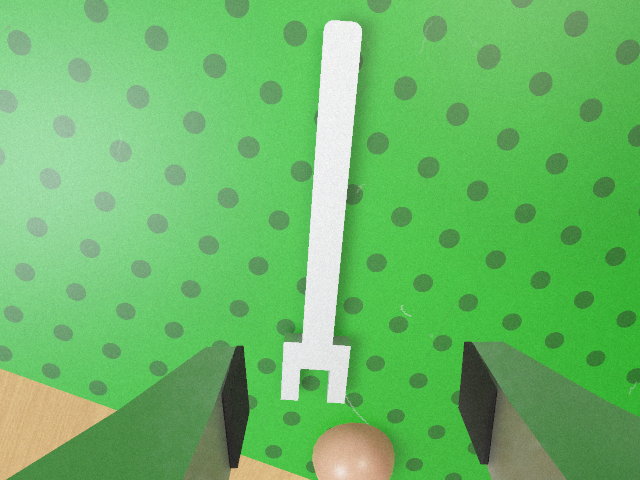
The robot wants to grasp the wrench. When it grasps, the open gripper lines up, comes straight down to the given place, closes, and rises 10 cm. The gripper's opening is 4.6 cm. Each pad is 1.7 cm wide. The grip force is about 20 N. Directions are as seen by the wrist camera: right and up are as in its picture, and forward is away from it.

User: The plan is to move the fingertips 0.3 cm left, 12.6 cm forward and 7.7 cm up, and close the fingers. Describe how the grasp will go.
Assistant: It's held firmly, and lifts cleanly.

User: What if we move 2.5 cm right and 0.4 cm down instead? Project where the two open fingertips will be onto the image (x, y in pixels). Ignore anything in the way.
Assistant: (364, 395) and (578, 391)

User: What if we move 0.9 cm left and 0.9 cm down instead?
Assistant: (204, 419) and (417, 416)

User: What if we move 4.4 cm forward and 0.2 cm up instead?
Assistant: (268, 331) and (417, 328)

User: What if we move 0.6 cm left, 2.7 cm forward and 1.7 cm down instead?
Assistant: (240, 412) and (409, 409)

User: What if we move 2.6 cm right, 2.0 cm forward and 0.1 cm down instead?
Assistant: (357, 361) and (536, 358)

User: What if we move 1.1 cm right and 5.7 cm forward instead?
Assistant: (304, 329) and (442, 326)
